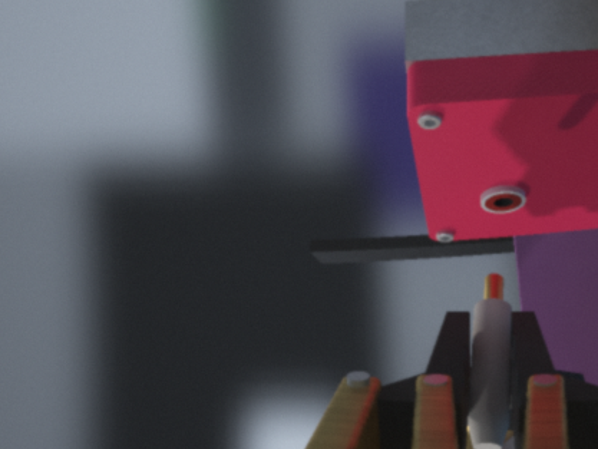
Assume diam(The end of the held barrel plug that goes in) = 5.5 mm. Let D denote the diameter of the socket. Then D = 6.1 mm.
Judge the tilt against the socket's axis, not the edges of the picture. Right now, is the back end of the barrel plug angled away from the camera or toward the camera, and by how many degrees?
Toward the camera, 13.6 degrees

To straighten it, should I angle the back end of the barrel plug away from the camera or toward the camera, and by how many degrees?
Away from the camera, 13.6 degrees

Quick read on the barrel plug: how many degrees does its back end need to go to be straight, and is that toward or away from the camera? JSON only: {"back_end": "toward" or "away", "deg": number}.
{"back_end": "away", "deg": 13.6}

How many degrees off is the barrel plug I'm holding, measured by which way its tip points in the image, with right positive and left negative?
6.0°

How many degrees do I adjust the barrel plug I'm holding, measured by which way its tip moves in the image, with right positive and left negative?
-6.0°

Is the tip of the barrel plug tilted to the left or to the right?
The tip is tilted to the right.

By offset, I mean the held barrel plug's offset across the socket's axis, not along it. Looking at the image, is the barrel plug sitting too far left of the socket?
Yes
